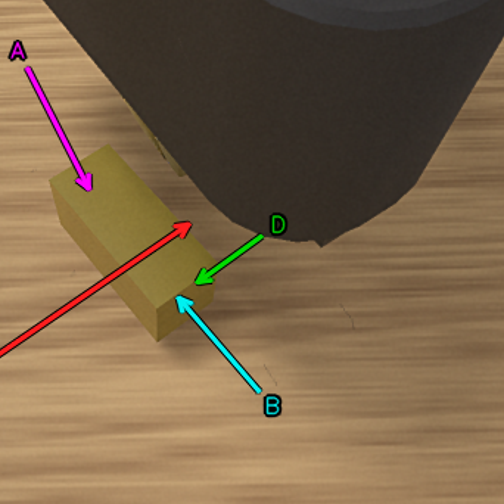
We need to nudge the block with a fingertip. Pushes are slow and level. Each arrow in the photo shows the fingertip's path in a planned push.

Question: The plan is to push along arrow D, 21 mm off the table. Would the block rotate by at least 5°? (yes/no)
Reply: yes

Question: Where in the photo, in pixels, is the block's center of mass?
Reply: (132, 242)

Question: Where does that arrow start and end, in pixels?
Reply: From (261, 236) to (197, 282)
